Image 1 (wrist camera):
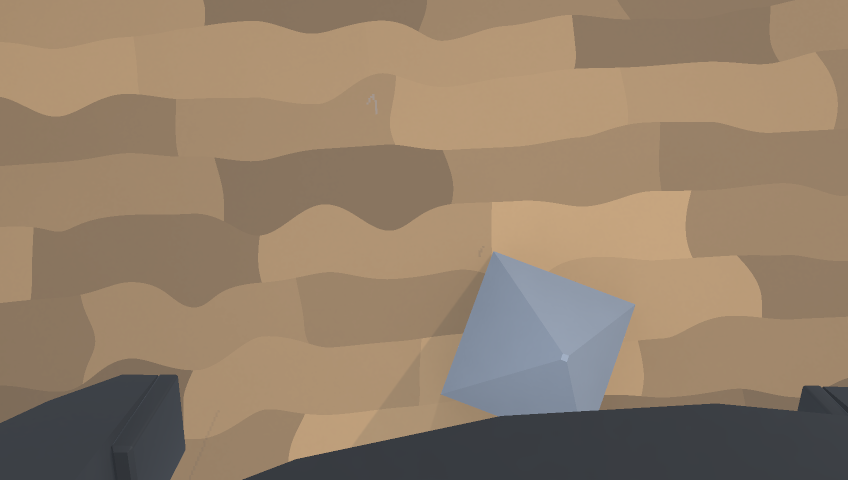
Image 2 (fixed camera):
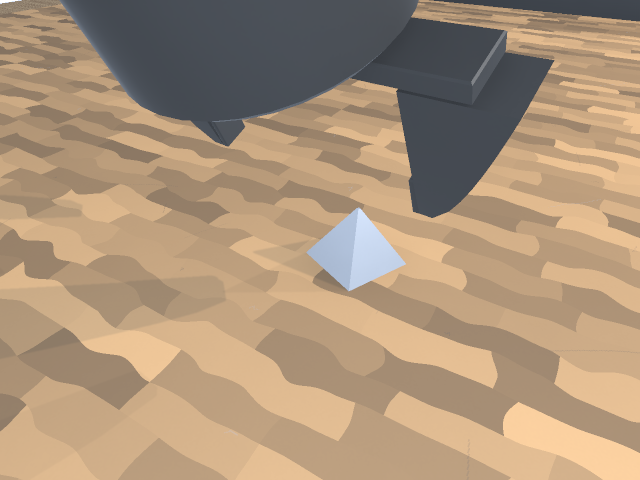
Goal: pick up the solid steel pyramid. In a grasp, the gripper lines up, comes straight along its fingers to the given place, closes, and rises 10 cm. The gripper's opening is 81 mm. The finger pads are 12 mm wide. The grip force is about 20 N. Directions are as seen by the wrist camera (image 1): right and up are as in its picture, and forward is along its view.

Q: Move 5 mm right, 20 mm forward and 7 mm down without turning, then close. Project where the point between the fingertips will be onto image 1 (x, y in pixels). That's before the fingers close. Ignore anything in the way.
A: (507, 430)

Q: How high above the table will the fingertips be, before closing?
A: 20 mm

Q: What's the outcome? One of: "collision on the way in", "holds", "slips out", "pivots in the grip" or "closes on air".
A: closes on air
